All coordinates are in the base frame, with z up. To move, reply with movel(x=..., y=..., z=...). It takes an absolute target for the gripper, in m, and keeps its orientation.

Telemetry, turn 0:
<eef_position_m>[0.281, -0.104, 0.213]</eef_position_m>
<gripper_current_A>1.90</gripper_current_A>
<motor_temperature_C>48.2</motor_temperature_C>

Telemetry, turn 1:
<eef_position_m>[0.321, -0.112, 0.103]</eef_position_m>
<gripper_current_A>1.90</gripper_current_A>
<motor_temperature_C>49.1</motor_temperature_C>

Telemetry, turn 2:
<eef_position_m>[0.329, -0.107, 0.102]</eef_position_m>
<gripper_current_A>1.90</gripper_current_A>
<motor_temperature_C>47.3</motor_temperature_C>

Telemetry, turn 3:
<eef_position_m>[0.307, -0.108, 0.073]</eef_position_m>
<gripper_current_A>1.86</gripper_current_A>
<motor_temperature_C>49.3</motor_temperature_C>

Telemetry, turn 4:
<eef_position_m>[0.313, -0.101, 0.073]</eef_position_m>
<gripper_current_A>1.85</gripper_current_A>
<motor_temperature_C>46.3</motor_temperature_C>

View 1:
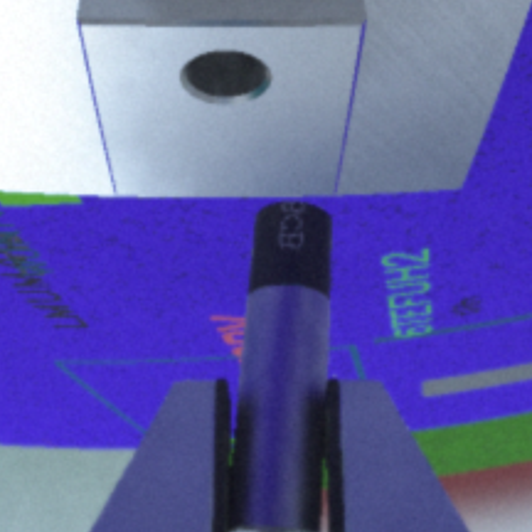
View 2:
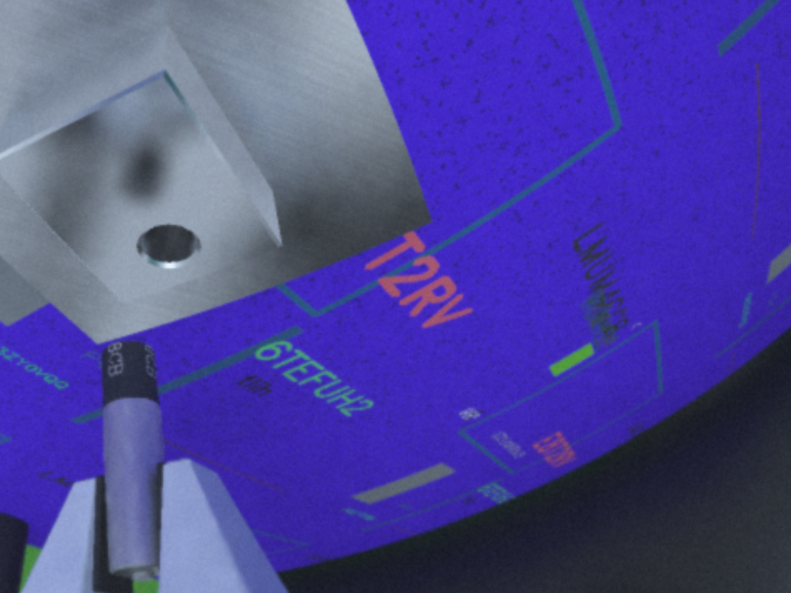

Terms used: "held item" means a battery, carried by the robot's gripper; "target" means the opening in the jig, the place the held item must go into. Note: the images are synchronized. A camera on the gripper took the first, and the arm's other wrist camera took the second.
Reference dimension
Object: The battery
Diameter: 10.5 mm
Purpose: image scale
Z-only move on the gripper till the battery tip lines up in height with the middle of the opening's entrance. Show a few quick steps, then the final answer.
Now at [0.313, -0.101, 0.073]
Move by [0.000, 0.000, -0.025]
x: 0.313 + 0.000 = 0.313
y: -0.101 + 0.000 = -0.101
z: 0.073 - 0.025 = 0.048
Final answer: movel(x=0.313, y=-0.101, z=0.048)
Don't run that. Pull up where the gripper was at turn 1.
[0.321, -0.112, 0.103]
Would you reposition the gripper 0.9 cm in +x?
movel(x=0.322, y=-0.101, z=0.073)
